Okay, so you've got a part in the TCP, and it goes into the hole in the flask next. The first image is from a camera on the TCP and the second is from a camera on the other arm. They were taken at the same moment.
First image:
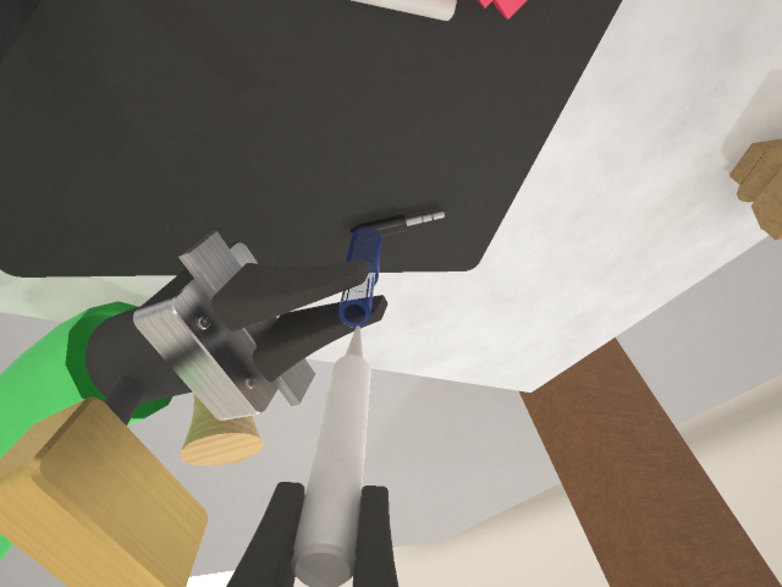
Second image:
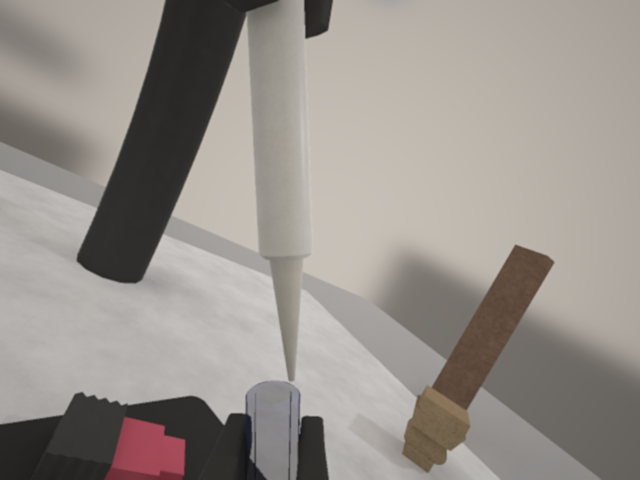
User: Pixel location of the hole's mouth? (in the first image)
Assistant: (354, 313)
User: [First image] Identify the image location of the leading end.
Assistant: (358, 327)
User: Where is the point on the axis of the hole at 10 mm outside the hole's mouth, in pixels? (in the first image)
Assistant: (352, 328)
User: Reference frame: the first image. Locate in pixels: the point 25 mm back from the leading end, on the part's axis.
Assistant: (352, 364)
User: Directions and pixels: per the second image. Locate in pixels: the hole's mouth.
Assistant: (273, 393)
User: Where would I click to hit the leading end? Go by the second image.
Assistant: (291, 380)
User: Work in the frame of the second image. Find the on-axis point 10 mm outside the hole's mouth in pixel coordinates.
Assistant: (273, 351)
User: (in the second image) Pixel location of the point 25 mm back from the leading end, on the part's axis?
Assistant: (286, 270)
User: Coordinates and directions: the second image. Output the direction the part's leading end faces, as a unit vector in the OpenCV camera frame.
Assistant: [0.04, 1.00, 0.09]
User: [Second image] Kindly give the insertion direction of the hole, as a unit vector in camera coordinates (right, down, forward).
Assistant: [-0.03, 0.99, 0.13]
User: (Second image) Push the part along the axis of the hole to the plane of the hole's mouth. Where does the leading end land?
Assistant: (291, 394)
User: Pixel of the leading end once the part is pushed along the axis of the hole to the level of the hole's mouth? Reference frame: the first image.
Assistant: (359, 322)
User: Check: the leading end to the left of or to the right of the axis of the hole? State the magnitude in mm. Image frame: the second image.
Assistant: Right, 4.1 mm
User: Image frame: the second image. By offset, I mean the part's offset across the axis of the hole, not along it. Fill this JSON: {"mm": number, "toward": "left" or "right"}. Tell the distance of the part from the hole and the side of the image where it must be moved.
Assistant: {"mm": 4.1, "toward": "left"}
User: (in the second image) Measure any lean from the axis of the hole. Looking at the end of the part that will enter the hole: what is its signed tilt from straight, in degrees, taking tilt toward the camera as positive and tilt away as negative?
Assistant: 3°
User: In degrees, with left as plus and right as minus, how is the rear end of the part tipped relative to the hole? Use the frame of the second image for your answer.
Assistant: +3°
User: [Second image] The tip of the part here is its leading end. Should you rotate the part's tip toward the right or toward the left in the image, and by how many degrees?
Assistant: Toward the left, 3°
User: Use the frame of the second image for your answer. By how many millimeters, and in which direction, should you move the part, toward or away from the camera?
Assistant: 0.7 mm away from the camera
